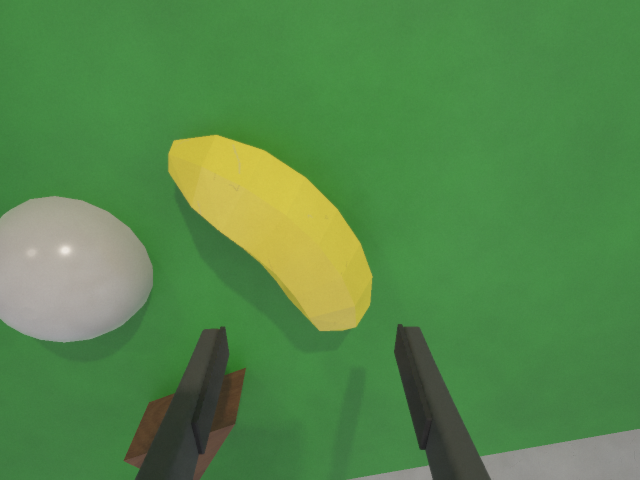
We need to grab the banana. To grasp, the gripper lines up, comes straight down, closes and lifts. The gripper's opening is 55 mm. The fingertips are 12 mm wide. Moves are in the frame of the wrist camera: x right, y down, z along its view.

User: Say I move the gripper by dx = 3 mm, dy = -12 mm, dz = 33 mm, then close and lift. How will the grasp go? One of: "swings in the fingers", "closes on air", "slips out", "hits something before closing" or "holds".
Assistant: holds

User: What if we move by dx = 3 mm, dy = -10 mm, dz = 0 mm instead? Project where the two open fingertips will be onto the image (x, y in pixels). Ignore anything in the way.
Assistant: (237, 309) and (404, 307)

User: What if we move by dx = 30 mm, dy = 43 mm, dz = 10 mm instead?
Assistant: (320, 454) and (474, 451)
